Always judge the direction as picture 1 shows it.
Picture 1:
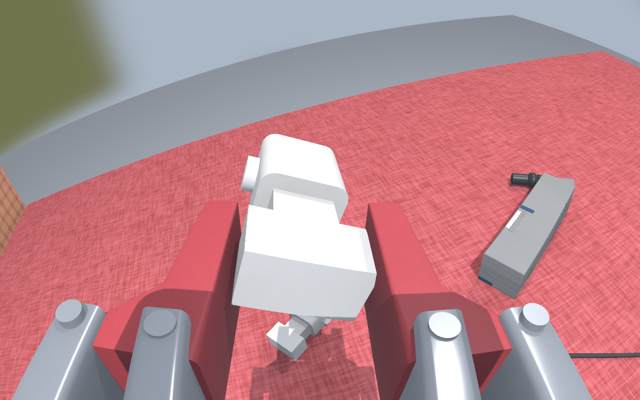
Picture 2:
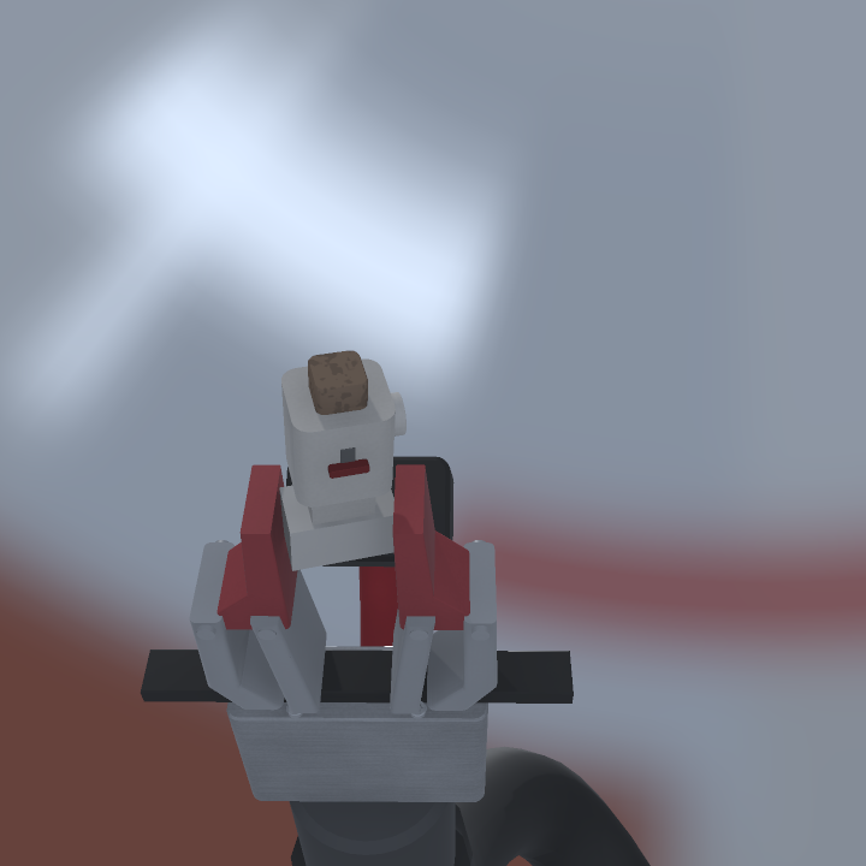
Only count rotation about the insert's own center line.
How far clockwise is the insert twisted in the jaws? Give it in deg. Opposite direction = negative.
16

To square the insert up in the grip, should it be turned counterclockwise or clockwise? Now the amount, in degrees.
Counterclockwise, 16°
